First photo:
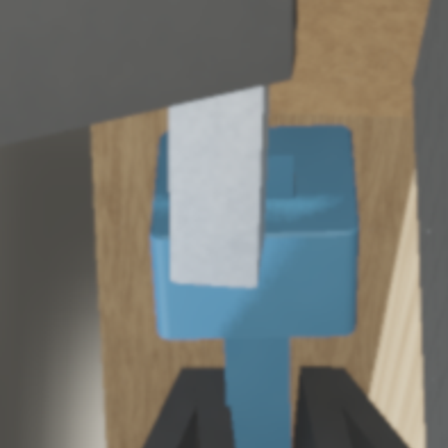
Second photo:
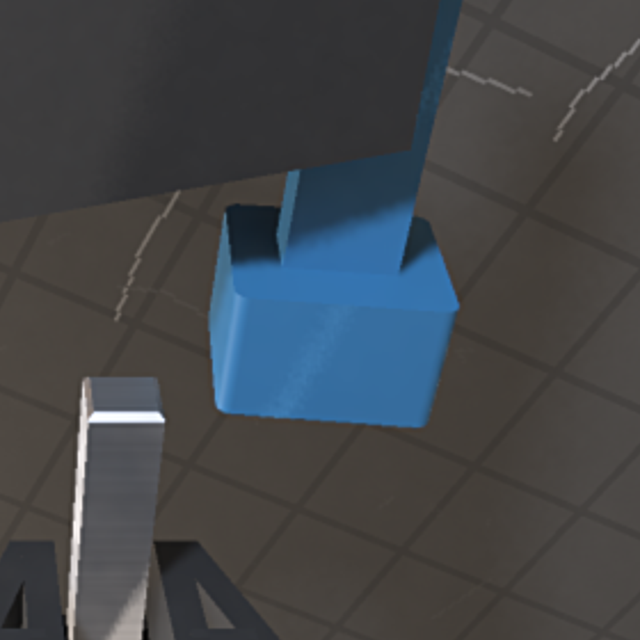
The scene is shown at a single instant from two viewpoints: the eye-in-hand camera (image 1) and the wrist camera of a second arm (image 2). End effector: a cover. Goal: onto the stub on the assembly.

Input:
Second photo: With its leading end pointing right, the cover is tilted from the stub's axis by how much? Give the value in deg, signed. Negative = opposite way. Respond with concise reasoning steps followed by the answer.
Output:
Leading end at (312, 369)
10 mm back along its center line: (333, 269)
If it were straight, that would be at (330, 272)
The difference has a component of 2.7 px right
At about 11.66 px/mm, that's 2.7 / 11.66 = 0.2 mm
Its tail end leans asin(0.2 / 10) = 1° that way, so its leading end points left
Final answer: -1
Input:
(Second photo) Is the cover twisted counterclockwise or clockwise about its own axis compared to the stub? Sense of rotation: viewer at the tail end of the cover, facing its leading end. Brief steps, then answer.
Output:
Across its leading end, its midline runs from (211, 361) to (414, 376)
Matched to the stub, that would run from (212, 366) to (413, 372)
So it's rolled about 5° clockwise
Final answer: clockwise
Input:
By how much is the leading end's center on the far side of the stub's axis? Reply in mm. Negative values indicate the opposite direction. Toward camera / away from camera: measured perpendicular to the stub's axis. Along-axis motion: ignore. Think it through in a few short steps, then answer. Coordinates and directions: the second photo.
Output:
The second photo: leading end at (312, 369), stub at (123, 394)
The first photo: leading end at (254, 177), stub at (218, 264)
Let g be the gap along the axis, d the offset away from the second photo's camera, and s the offset to the right in the second photo
s ≈ 16.7 mm
In the second photo it looks 3.6 mm out along the axis: 0.83 g + 0.55 d - 0.04 s = 3.6
In the first photo it looks 3.2 mm across the axis (right is positive): 1.0 d - 0.09 s = 3.2
Solving: g = 2.0 mm, d = 4.7 mm
Final answer: 4.7
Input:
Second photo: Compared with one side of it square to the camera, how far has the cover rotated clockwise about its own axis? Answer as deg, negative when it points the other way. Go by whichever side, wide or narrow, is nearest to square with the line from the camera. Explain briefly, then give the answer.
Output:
Across its leading end, its midline runs from (211, 361) to (414, 376)
Square to the camera, that would run from (212, 352) to (415, 386)
So it's rolled about 11° counterclockwise
Final answer: -11
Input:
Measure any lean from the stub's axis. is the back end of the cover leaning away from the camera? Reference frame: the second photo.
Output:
yes
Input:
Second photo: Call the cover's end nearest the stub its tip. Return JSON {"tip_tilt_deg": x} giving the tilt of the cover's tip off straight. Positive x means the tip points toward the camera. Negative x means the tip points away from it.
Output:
{"tip_tilt_deg": 3}
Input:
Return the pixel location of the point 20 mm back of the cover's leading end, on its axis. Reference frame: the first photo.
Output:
(258, 347)
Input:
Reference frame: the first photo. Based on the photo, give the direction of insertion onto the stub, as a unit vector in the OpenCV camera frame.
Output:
[-0.04, -0.76, -0.65]
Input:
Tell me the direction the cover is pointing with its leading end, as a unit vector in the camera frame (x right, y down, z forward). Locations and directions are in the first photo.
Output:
[-0.08, -0.74, -0.66]
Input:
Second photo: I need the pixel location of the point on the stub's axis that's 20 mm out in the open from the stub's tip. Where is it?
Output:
(141, 193)
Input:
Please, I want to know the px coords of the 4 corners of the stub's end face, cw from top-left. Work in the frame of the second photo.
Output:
(89, 377), (152, 377), (159, 413), (93, 413)
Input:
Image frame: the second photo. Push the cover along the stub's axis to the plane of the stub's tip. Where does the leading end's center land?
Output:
(309, 386)
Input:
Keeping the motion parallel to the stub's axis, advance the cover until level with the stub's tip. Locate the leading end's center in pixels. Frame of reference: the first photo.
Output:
(254, 159)
